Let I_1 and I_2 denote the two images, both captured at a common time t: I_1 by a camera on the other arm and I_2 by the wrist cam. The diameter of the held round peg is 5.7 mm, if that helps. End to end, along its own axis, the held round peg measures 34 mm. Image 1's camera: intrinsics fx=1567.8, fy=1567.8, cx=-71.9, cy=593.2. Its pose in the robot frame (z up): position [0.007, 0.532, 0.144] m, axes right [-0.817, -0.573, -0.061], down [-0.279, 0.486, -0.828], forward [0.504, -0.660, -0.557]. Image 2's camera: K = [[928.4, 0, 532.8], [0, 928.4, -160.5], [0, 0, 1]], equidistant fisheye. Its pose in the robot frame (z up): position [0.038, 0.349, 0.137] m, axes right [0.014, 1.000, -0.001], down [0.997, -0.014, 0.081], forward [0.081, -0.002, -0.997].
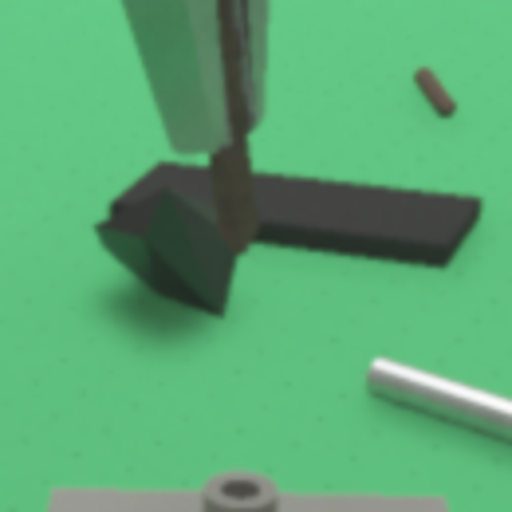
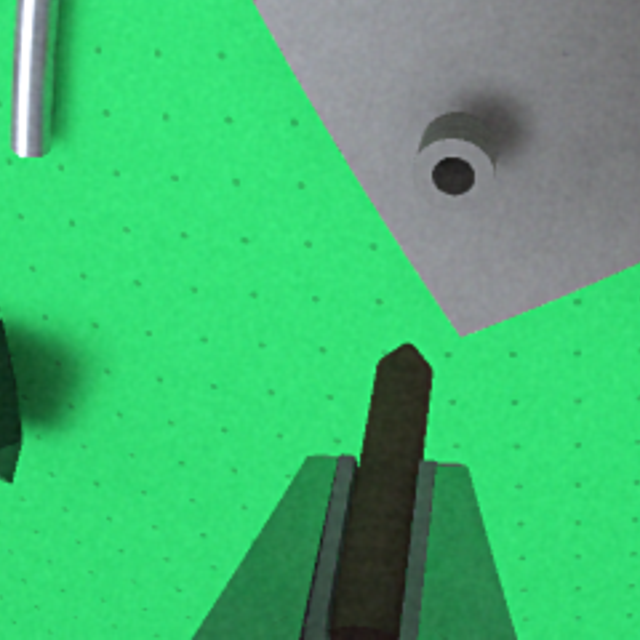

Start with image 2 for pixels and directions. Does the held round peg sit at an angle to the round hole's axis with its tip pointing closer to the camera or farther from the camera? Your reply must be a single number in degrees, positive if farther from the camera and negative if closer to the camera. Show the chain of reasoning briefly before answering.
If it were straight, the held round peg would be seen about 37° from end-on
It's seen about 47° from end-on
Its tail end leans 47 - 37 = 10° farther from the camera, so its tip points closer to the camera
Answer: -10
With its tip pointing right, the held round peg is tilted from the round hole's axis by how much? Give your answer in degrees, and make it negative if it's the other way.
-2
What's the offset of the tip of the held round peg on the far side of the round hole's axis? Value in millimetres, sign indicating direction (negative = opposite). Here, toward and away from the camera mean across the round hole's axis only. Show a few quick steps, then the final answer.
Image 2: tip at (408, 347), round hole at (453, 176)
Image 1: tip at (241, 253), round hole at (240, 489)
Let g be the gap along the axis, d the offset away from image 2's camera, and s the offset to the right in image 2
s ≈ -1.2 mm
In image 2 it looks 18.9 mm out along the axis: 0.44 g + 0.9 d + 0.01 s = 18.9
In image 1 it looks 33.5 mm out along the axis: 0.86 g + 0.3 d - 0.4 s = 33.5
Solving: g = 37.5 mm, d = 2.7 mm
Answer: +2.7
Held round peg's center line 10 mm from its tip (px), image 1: (233, 184)
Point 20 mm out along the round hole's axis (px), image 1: (247, 371)
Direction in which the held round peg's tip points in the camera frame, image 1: [0.21, 0.87, 0.45]
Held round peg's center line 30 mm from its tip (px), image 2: (372, 595)
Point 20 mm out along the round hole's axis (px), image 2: (439, 247)
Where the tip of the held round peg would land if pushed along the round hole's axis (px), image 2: (441, 193)
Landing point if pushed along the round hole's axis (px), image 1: (229, 479)
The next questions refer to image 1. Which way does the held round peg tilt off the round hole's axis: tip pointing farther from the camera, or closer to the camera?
Closer
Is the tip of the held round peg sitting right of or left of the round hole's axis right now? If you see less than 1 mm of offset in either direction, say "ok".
Left
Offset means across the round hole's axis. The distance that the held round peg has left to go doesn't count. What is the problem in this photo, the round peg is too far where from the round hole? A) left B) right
A
